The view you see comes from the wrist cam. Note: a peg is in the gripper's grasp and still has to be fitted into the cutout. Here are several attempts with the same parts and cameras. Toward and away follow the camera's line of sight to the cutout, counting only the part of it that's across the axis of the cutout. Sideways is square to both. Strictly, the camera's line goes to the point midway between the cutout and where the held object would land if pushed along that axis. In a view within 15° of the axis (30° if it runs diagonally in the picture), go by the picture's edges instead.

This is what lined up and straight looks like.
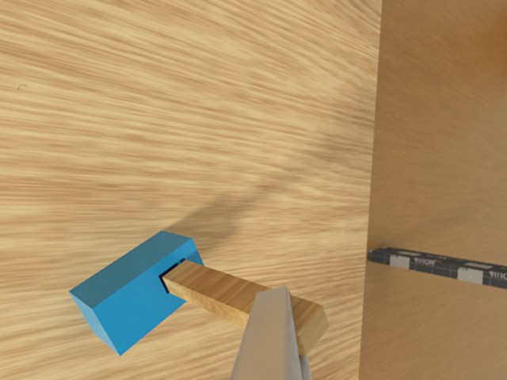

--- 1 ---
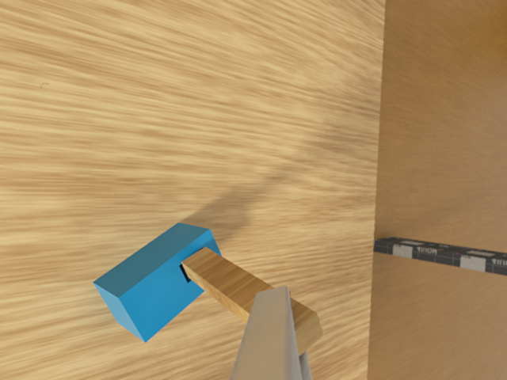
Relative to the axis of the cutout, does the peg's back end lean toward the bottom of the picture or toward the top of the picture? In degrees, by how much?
down, 8.3 deg
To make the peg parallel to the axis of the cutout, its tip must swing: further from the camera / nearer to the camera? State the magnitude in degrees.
nearer, 6.8 deg
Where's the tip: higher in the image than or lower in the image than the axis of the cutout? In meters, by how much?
higher, 0.002 m
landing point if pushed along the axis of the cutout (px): (195, 261)
